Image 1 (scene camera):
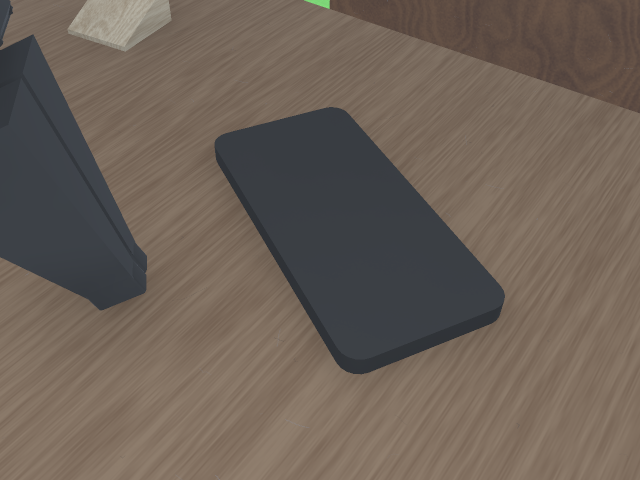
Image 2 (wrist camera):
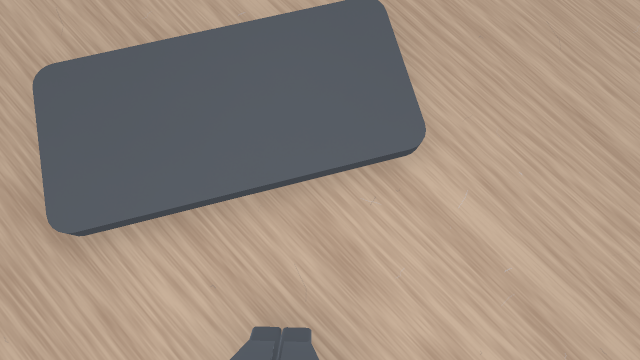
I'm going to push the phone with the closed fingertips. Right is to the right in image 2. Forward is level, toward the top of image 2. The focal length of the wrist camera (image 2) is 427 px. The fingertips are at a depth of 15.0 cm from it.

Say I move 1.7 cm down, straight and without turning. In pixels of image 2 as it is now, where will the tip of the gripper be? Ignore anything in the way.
(284, 347)

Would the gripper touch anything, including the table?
Yes
